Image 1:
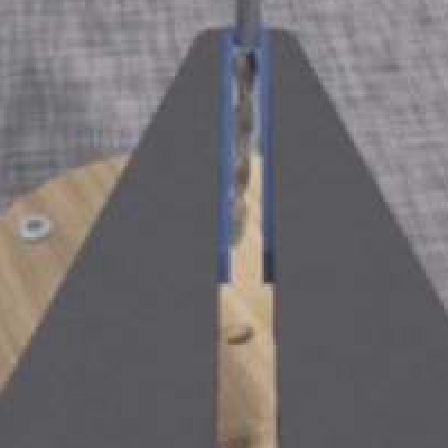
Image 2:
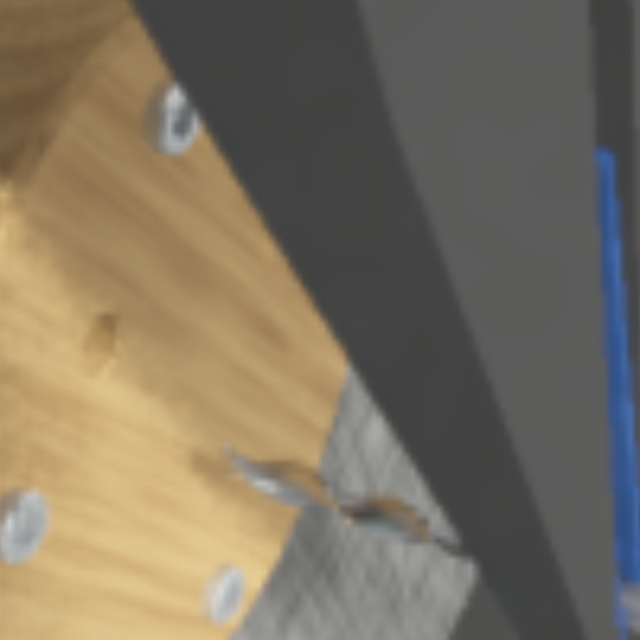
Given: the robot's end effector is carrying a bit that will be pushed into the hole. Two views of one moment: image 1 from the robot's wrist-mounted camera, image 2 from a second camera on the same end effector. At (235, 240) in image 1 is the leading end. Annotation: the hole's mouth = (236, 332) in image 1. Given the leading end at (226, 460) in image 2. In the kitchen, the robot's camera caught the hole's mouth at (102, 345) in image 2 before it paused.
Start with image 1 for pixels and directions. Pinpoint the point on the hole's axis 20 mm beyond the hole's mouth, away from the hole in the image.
(236, 210)
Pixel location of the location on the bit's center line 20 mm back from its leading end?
(242, 117)
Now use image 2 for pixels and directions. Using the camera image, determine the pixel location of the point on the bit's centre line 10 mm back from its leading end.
(349, 503)
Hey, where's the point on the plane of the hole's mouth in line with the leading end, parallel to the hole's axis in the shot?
(133, 432)
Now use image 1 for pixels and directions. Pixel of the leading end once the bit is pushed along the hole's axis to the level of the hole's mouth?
(235, 283)
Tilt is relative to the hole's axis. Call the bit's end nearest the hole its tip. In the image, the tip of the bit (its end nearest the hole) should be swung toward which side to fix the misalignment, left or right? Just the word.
right
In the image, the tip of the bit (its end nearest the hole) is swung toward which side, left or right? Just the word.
left
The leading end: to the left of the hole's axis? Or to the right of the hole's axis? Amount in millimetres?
Left, 0.1 mm
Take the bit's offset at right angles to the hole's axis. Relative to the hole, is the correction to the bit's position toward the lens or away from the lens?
Toward the lens
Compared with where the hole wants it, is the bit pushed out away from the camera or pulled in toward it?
Pushed out
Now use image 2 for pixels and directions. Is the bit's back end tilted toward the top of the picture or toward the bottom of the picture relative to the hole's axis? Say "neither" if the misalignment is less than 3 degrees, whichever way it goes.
neither
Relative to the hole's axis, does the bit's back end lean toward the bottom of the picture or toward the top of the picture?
Down
